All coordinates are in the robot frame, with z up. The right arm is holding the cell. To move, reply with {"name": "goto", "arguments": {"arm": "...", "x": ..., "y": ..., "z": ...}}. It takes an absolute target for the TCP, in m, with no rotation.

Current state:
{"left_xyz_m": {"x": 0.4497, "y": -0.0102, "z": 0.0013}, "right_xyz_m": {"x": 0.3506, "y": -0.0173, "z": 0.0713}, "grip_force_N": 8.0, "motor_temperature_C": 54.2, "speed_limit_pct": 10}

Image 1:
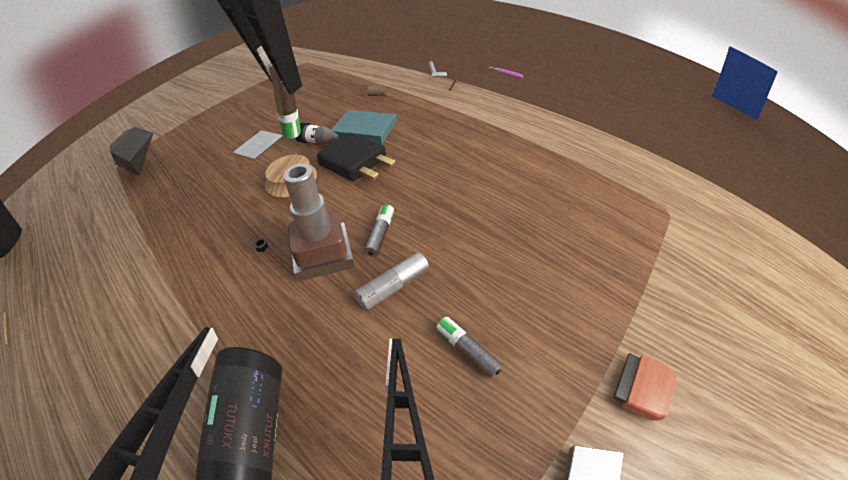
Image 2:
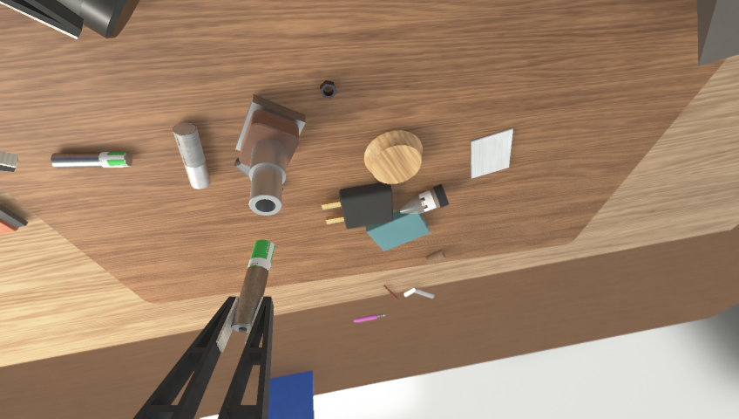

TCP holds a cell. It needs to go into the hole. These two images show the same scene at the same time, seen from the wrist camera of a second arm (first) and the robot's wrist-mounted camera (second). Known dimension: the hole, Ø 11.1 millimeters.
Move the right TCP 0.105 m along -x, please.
{"name": "goto", "arguments": {"arm": "right", "x": 0.2456, "y": -0.0173, "z": 0.0713}}
